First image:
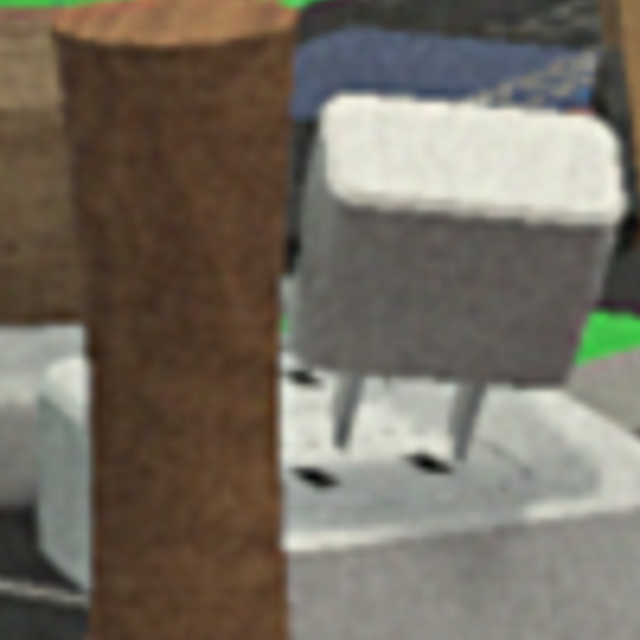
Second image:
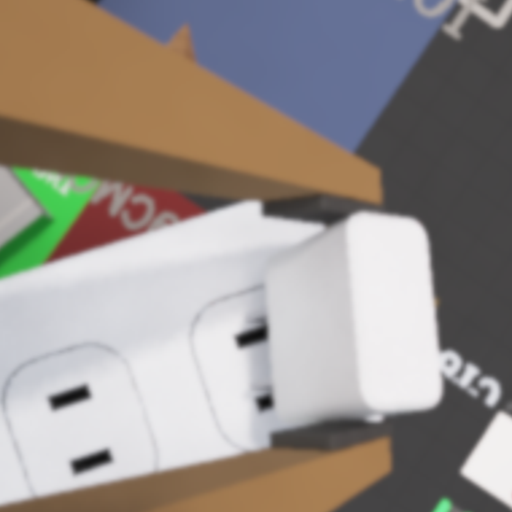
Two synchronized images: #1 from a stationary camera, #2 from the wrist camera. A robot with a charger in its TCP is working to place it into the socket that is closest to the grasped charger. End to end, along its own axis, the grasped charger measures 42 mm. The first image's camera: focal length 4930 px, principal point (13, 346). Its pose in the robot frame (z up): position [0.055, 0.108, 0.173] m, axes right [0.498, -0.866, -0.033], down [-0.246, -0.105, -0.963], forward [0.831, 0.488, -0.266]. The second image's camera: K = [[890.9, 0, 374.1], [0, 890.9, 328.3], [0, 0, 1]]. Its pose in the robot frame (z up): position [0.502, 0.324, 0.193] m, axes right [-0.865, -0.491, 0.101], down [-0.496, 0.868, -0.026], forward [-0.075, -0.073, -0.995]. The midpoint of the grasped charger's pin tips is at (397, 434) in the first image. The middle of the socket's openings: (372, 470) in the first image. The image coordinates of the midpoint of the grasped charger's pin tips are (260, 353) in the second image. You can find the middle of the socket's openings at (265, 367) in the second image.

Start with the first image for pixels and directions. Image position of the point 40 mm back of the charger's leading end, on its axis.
(470, 168)
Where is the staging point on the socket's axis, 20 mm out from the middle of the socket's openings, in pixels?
(369, 287)
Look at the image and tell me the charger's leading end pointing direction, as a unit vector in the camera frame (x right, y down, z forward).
[-0.13, 0.68, 0.72]
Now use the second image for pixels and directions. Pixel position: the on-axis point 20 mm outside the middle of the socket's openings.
(263, 369)
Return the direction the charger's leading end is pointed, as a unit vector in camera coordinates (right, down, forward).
[-0.60, 0.18, 0.78]
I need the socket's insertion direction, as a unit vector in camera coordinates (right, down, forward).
[-0.10, 0.03, 0.99]
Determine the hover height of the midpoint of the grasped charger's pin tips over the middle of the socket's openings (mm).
4 mm
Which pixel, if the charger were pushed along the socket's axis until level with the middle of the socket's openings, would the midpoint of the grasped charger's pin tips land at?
(260, 353)
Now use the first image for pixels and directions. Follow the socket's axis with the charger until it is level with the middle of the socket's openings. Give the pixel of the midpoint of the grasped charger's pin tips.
(397, 467)
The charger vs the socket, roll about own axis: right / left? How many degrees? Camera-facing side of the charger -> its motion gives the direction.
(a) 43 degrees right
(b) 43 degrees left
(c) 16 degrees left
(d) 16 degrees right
c
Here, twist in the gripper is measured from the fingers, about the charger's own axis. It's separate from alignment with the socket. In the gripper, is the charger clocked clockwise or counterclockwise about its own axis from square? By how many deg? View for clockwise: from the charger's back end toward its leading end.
clockwise, 3 degrees
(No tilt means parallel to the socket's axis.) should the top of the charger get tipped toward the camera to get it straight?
no
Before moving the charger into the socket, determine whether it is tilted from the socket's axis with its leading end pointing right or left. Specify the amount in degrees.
left, 11 degrees
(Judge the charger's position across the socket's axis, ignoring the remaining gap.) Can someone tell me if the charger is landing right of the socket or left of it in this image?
It's landing right of it.
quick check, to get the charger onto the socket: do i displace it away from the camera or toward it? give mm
toward the camera, 1 mm
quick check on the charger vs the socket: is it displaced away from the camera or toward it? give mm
away from the camera, 1 mm
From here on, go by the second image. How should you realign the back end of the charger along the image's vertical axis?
Tilt it down
